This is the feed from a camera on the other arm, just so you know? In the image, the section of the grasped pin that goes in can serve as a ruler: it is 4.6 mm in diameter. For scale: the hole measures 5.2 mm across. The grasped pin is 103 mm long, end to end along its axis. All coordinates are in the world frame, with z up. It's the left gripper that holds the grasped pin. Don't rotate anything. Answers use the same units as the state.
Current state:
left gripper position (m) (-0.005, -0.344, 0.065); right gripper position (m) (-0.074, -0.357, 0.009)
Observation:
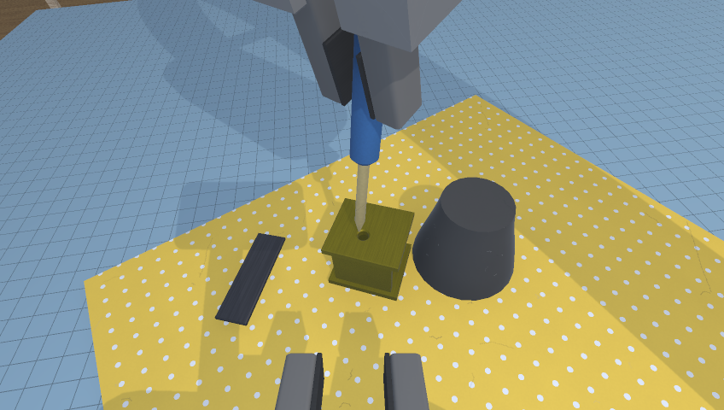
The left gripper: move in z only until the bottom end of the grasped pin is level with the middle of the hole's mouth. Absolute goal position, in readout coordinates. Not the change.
(-0.005, -0.344, 0.064)
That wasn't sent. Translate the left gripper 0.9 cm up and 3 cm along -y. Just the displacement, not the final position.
(0.000, -0.030, 0.009)
